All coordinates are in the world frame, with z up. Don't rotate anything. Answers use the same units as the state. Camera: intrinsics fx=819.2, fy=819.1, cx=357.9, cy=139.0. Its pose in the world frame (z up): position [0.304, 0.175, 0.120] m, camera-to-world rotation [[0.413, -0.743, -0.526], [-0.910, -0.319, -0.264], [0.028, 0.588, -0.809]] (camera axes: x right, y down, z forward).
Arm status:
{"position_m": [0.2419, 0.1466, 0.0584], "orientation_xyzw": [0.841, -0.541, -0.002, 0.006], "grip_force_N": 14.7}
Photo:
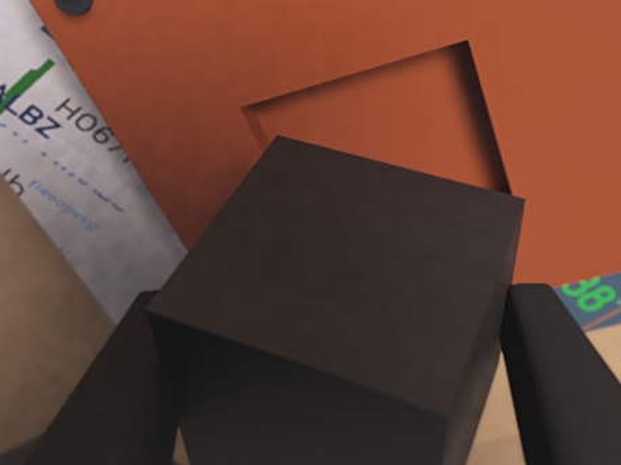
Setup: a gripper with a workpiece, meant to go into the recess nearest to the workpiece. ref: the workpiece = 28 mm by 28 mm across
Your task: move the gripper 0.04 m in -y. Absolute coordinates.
[0.2419, 0.1066, 0.0584]
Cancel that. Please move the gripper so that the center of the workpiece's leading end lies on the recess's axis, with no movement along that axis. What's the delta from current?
[0.0000, -0.0001, 0.0000]
